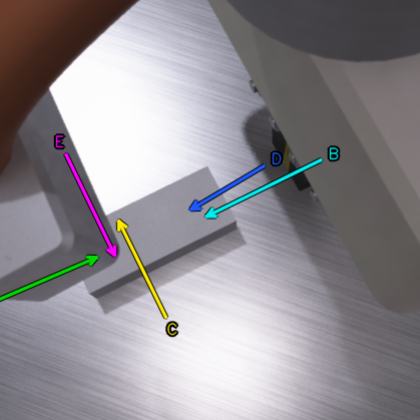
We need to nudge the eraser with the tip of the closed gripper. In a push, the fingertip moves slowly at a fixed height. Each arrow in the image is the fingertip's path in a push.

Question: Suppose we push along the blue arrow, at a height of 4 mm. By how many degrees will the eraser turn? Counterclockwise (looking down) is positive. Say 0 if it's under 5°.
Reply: 0
